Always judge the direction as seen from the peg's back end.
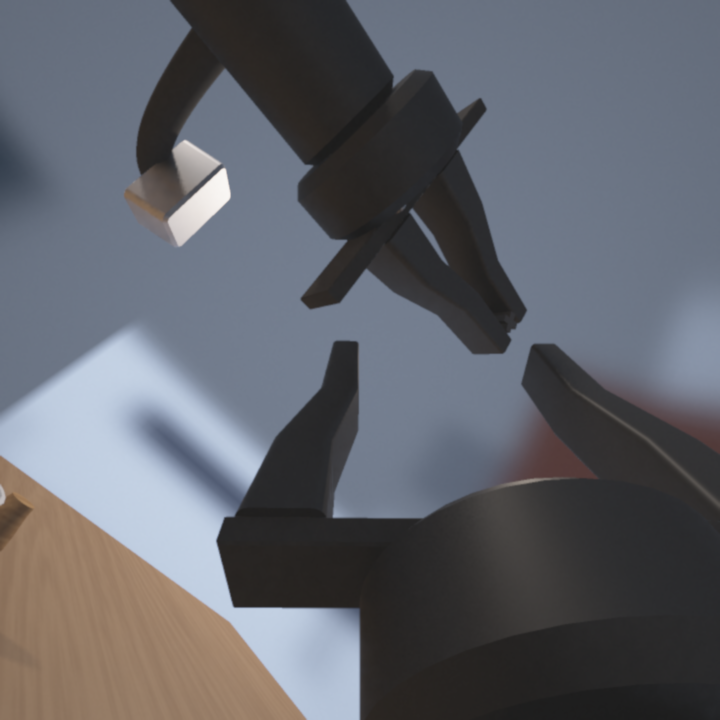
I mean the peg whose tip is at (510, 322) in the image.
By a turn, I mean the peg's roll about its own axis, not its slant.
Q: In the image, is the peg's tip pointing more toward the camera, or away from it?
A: Toward
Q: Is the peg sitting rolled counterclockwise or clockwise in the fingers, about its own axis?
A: Clockwise
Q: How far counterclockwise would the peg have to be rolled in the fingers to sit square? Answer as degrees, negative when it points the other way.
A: 17
